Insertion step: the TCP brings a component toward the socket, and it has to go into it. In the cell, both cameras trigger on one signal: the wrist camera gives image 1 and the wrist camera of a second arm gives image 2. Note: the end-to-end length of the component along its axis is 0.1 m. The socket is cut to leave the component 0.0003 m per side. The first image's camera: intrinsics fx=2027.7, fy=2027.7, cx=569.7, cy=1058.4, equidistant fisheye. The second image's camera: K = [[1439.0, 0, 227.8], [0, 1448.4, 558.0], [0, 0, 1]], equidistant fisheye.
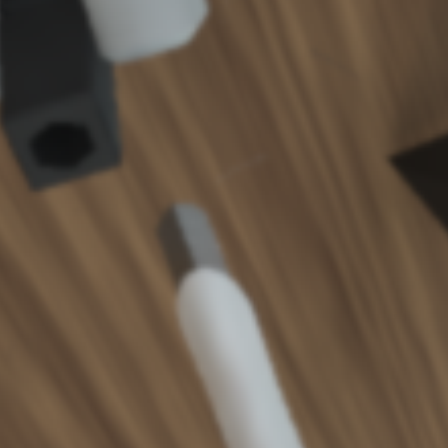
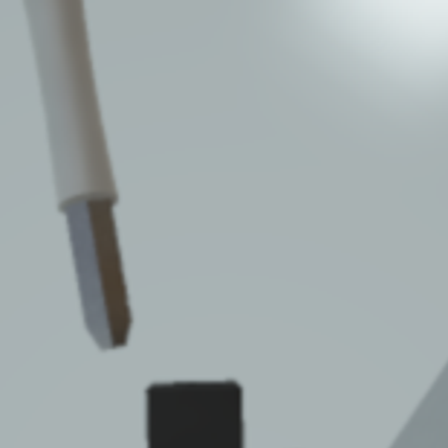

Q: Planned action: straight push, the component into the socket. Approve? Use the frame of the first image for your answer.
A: Not yet. Swing the component's rear end 8.9 degrees to the left, pivoting on its leading end. Shift the component 8.9 mm to the left and 6.4 mm nearer to the camera. Then slide it straight in.
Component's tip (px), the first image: (177, 213)
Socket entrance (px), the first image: (61, 145)
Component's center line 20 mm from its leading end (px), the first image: (239, 380)
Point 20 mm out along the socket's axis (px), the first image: (74, 315)
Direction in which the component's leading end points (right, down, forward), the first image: [-0.35, -0.88, 0.33]
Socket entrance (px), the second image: (193, 382)
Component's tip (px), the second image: (113, 348)
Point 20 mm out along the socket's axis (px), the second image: (187, 149)
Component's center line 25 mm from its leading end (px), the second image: (67, 83)
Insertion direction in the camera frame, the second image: [0.03, 0.99, 0.15]
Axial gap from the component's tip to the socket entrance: 3.1 mm
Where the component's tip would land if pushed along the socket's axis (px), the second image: (114, 382)
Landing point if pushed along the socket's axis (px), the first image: (174, 188)

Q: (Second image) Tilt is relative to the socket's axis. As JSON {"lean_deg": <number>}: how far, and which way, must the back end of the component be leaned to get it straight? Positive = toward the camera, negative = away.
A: {"lean_deg": 2.8}

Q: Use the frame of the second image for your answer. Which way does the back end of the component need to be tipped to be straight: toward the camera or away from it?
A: The back end needs to be tipped toward the camera.

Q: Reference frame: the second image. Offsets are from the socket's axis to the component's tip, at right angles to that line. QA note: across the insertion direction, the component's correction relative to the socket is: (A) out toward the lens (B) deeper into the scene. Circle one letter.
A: A

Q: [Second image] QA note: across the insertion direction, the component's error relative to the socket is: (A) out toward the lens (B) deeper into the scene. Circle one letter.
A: B

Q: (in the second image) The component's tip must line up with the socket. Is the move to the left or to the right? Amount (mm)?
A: Right, 7.0 mm

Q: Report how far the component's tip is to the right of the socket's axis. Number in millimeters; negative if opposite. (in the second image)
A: -7.0
